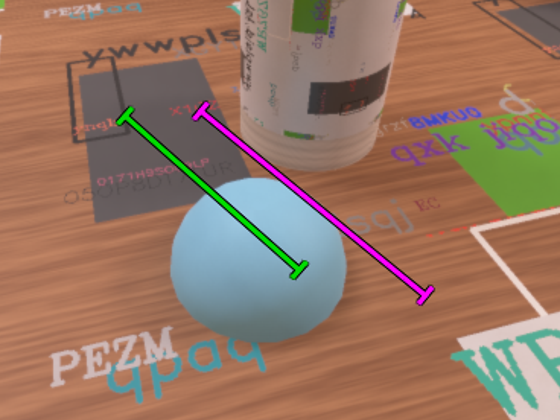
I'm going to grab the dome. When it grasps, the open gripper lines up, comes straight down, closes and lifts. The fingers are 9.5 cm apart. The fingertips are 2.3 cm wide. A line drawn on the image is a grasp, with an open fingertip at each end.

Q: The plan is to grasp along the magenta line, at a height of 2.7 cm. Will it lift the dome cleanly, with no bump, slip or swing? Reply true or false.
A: false
